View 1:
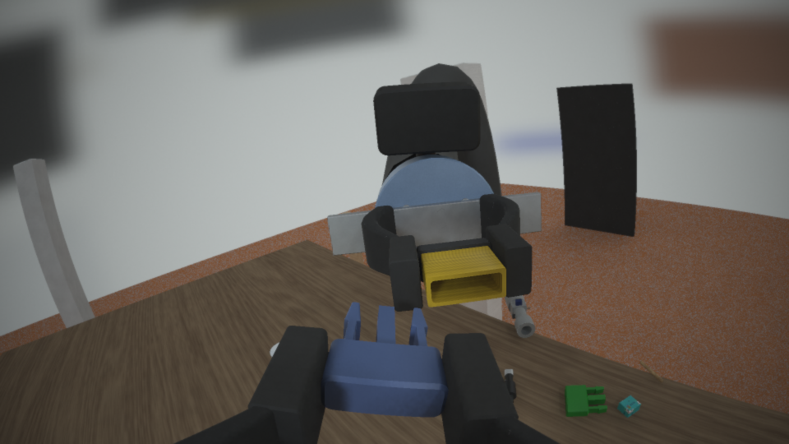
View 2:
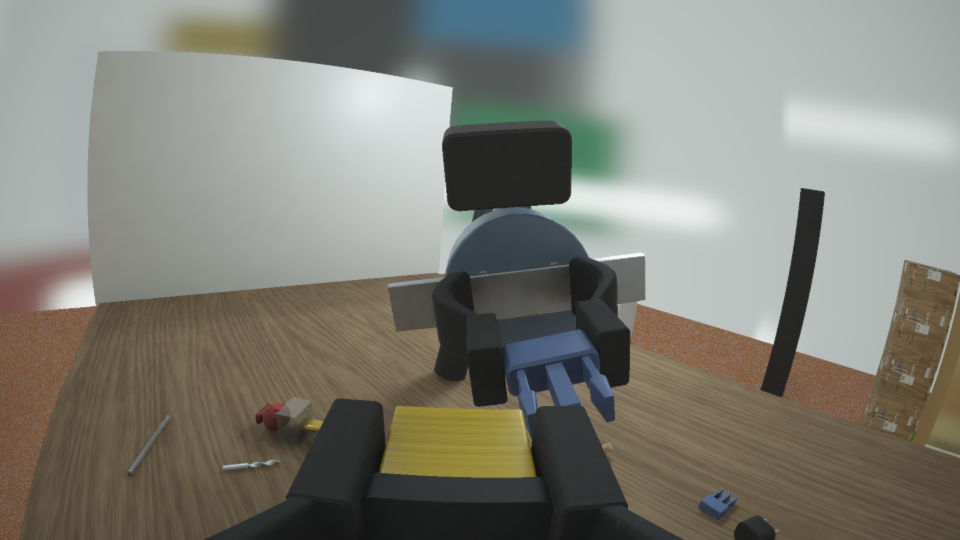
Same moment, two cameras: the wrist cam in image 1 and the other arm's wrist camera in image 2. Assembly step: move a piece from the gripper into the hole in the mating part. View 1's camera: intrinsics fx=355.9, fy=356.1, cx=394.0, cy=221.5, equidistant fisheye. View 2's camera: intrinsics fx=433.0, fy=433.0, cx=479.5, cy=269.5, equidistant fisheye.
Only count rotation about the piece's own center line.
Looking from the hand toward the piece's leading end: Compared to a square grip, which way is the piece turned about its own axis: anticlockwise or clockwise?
clockwise
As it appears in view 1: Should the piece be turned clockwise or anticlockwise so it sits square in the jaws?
anticlockwise
